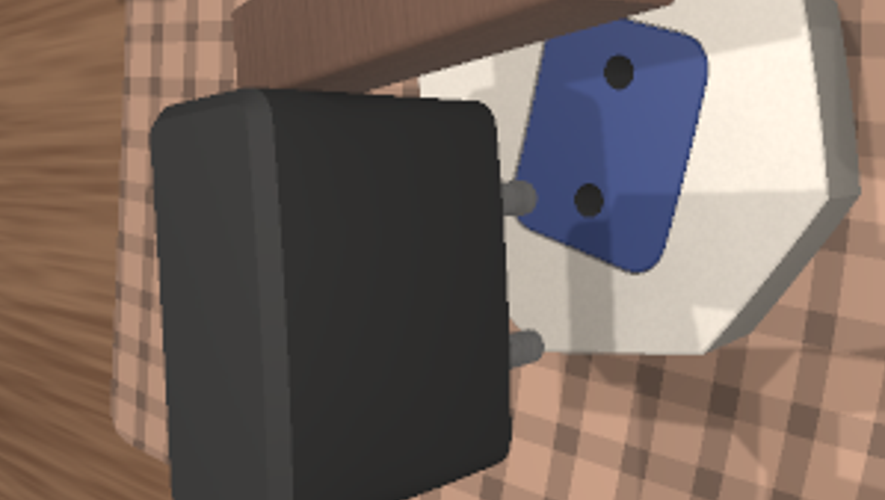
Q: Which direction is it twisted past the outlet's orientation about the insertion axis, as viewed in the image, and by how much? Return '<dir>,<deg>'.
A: counterclockwise,22

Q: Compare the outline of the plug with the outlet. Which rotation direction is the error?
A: Counterclockwise

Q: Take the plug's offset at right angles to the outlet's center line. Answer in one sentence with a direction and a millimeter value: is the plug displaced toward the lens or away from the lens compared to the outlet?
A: It is displaced 2.1 mm away from the lens.

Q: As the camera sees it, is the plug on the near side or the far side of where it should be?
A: the far side

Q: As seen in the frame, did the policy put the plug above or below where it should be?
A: Below

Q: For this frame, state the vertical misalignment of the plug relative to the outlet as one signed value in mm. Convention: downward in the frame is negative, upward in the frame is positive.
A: -17.4 mm
